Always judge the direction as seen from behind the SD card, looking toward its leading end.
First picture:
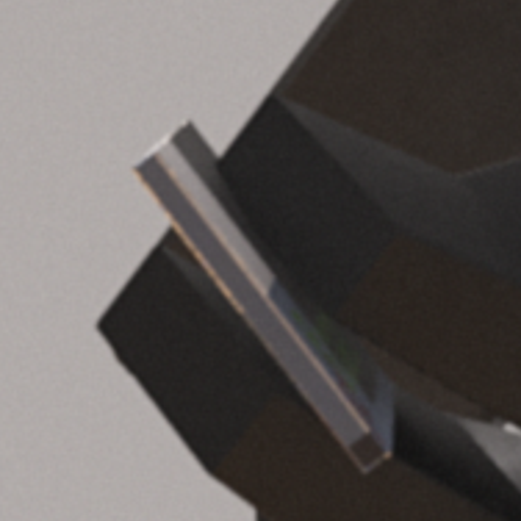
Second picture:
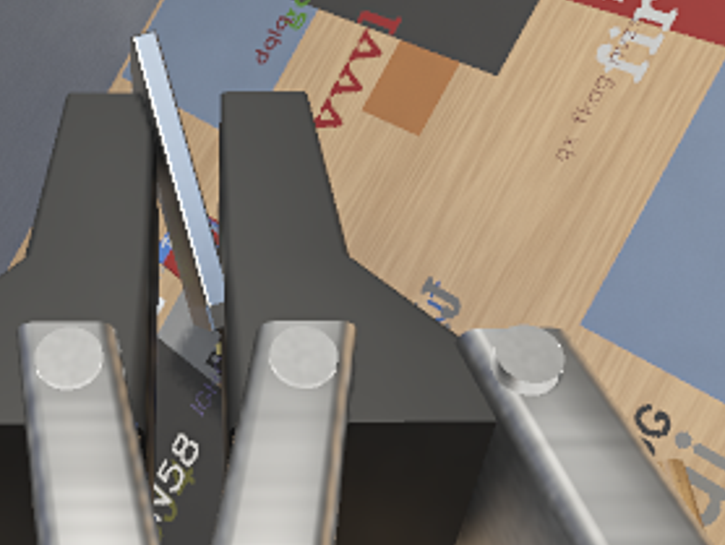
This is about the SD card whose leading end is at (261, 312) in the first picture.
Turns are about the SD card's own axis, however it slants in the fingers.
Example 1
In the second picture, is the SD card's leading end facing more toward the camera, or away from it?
away
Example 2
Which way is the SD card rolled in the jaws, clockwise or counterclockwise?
counterclockwise
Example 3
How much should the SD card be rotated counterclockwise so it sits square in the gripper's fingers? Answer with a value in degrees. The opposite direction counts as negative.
-15
